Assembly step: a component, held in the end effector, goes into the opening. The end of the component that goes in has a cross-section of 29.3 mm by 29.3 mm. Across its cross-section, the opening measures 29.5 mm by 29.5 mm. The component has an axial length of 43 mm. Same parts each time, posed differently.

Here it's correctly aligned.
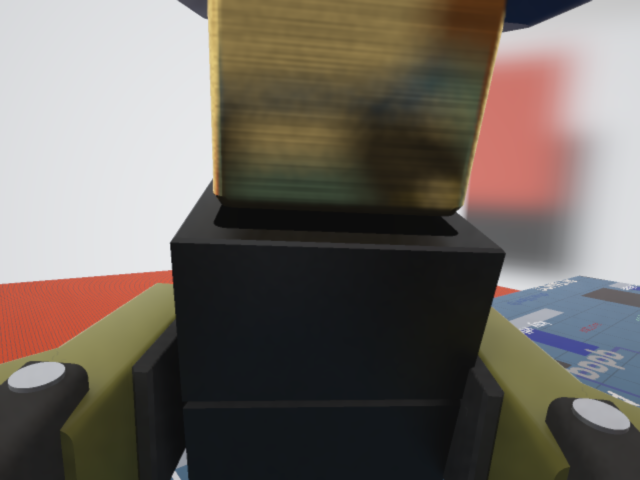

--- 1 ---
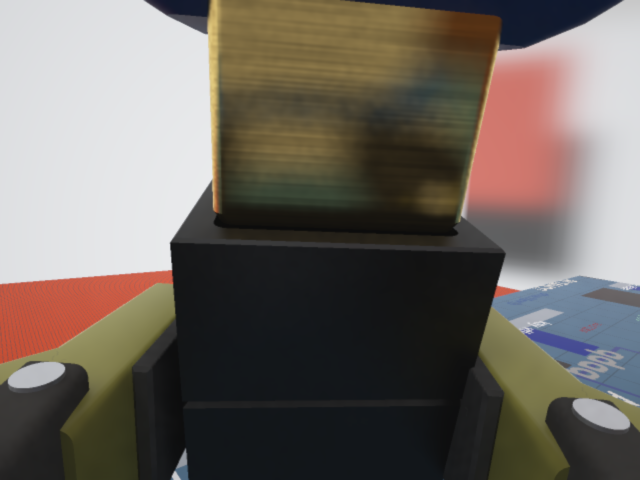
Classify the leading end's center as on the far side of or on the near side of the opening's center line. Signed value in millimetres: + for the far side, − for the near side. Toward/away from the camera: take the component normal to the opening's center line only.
-0.1

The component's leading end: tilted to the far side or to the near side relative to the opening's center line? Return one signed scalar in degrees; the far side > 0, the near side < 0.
0.0

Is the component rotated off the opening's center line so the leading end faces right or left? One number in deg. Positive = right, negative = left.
0.0

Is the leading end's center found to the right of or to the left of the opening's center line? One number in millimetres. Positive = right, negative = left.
0.0

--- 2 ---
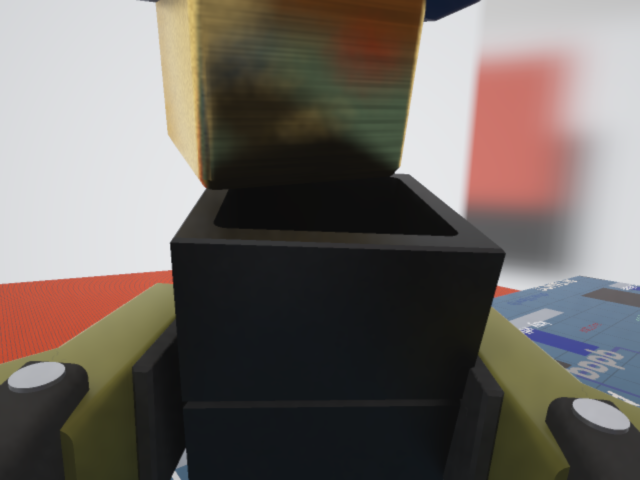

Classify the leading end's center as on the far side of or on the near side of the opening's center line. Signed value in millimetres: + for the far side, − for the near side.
7.2

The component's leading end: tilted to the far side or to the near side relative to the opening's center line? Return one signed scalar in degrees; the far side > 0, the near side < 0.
2.6

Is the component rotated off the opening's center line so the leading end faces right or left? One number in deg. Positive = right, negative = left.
0.3

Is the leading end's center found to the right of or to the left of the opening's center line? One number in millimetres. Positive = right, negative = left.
-8.5

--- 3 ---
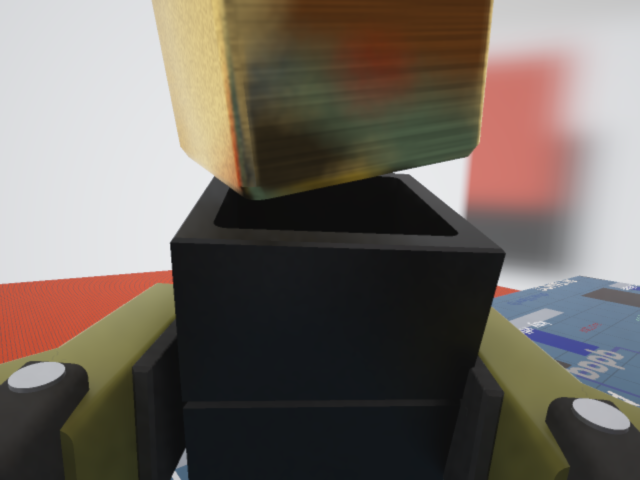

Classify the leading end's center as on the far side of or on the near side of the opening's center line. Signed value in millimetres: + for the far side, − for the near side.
-5.0

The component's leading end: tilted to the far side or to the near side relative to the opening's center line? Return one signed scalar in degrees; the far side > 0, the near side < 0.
1.1

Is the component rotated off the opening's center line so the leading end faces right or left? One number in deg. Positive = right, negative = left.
7.4

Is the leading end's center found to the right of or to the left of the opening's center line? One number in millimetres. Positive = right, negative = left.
-2.2

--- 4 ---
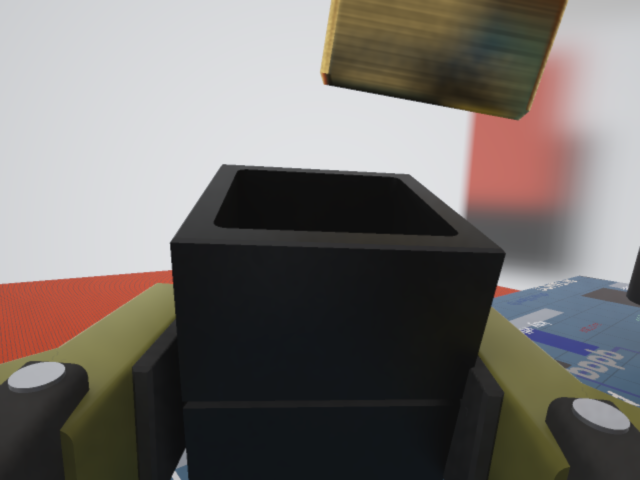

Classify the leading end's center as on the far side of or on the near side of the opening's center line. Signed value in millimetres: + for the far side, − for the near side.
15.2

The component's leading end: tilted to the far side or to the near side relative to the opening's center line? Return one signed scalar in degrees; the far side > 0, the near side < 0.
-1.5

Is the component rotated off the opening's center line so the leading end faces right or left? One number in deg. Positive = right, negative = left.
-5.4

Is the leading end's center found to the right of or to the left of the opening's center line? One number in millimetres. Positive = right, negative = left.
10.6

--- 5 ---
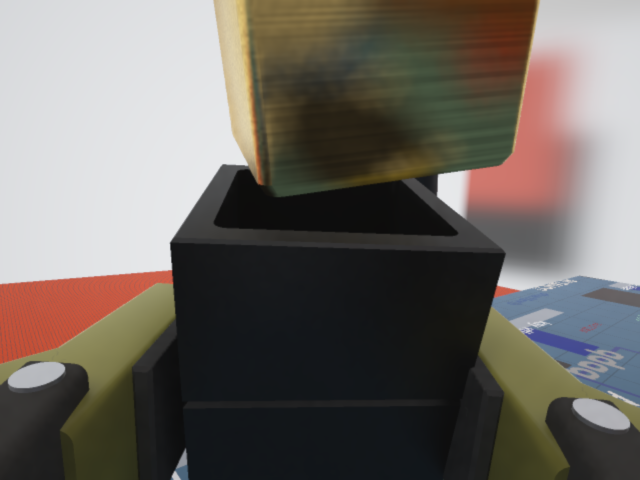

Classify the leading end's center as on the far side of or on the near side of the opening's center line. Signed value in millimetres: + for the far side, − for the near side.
-2.7

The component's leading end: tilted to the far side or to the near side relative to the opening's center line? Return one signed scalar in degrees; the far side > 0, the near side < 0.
4.2

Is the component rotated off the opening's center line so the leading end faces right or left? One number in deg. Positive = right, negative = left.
6.5

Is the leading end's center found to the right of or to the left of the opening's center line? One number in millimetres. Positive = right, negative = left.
2.7

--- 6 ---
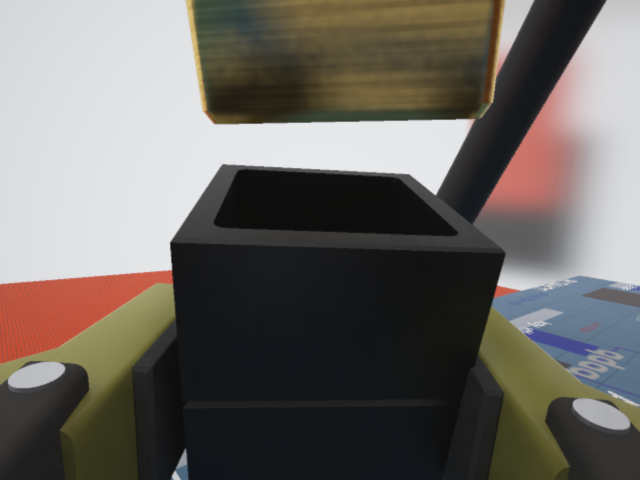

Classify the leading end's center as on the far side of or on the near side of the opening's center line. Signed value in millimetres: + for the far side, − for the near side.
-2.3

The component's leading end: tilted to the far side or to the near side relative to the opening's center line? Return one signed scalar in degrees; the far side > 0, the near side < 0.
1.2

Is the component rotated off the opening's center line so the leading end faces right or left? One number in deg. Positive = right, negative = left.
6.5

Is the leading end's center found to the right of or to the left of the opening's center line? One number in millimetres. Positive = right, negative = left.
2.2

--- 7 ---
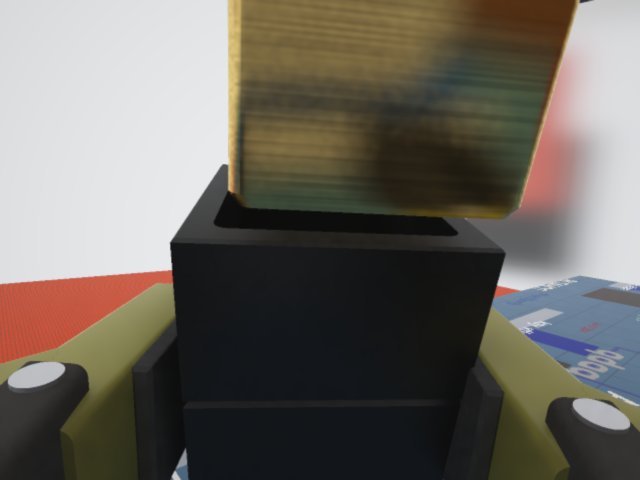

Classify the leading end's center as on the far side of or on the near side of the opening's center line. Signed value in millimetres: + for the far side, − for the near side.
-6.5

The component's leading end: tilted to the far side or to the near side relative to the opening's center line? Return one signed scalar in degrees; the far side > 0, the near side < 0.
-0.2

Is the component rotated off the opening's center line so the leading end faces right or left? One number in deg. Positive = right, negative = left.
-0.6

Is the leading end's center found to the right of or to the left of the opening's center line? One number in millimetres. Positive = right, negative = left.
3.4
